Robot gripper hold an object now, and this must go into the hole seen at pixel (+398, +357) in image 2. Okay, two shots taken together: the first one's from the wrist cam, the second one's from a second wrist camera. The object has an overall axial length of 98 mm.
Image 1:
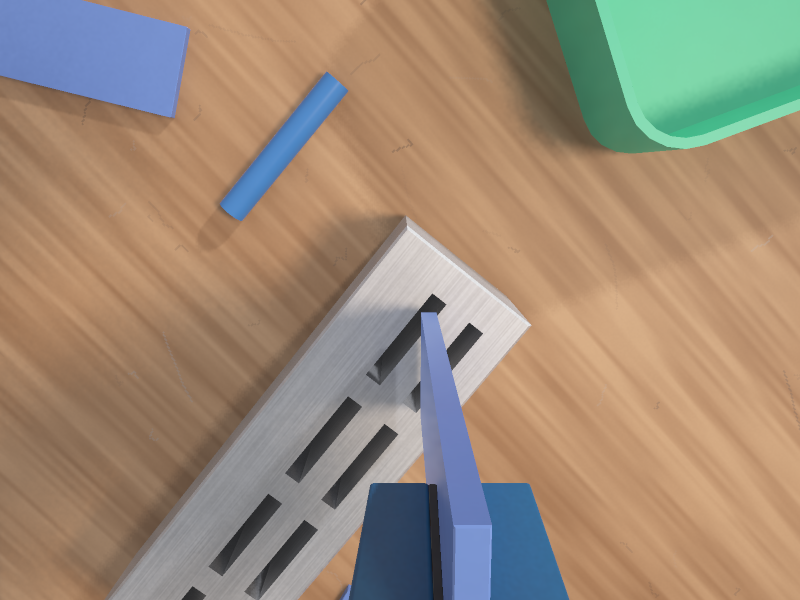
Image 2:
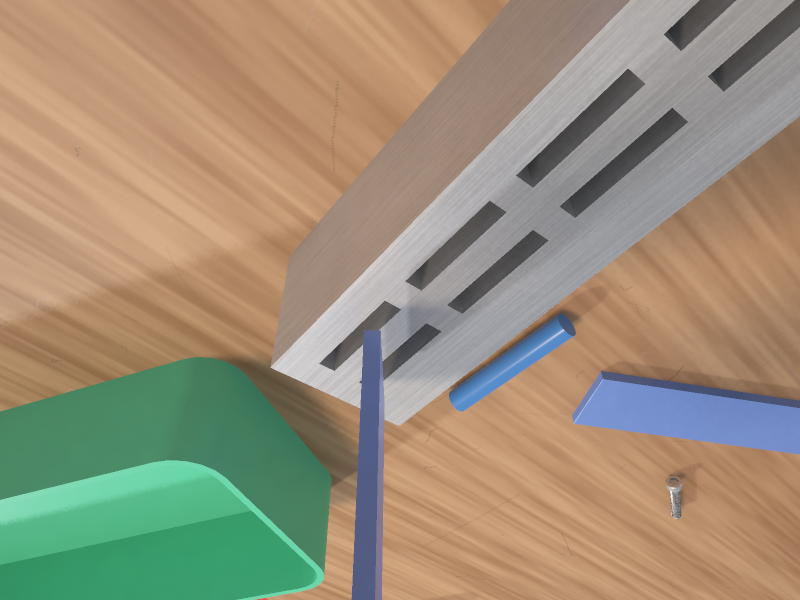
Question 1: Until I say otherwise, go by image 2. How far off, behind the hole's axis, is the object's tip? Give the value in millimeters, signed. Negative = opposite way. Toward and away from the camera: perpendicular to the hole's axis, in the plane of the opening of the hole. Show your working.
Image 2: tip at [374, 368], hole at [398, 357]
Image 1: tip at [428, 364], hole at [405, 339]
Let g be the gap along the axis, d the offset away from image 2's camera, and s the offset to the right in image 2
s ≈ -5.4 mm
In image 2 it looks 2.4 mm out along the axis: 0.75 g + 0.66 d + 0.01 s = 2.4
In image 1 it looks 5.9 mm out along the axis: 0.24 g - 0.97 d - 0.07 s = 5.9
Solving: g = 6.8 mm, d = -4.0 mm
Answer: -4.0
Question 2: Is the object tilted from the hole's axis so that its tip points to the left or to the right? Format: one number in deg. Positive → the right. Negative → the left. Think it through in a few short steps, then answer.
Tip at [374, 368]
30 mm back along its center line: [371, 489]
If it were straight, that would be at [371, 489]
The difference has a component of 0.0 px to the left
At about 5.25 px/mm, that's 0.0 / 5.25 = 0.0 mm
Its back end leans asin(0.0 / 30) = 0° that way
Answer: 0
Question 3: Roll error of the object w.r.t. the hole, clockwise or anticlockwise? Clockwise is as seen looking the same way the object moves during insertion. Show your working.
Across its tip, its midline runs from [366, 368] to [382, 368]
Matched to the hole, that would run from [368, 365] to [381, 371]
So it's rolled about 39° anticlockwise
Answer: anticlockwise
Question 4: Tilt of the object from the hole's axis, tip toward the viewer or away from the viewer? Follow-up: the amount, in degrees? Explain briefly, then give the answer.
Tip at [374, 368]
30 mm back along its center line: [371, 489]
If it were straight, that would be at [371, 489]
The difference has a component of 0.0 px away from the viewer
At about 2.78 px/mm, that's 0.0 / 2.78 = 0.0 mm
Its back end leans asin(0.0 / 30) = 0° that way
Answer: 0°
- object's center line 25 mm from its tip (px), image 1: [433, 398]
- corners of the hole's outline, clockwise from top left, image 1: [432, 293], [446, 304], [379, 385], [365, 374]
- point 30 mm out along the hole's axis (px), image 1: [407, 375]
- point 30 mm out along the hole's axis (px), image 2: [399, 470]
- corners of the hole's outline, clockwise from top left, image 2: [358, 382], [426, 323], [441, 331], [373, 389]
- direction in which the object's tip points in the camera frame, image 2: [0.00, -0.69, 0.72]
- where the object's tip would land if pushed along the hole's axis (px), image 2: [375, 346]
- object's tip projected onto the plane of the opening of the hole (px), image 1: [427, 356]
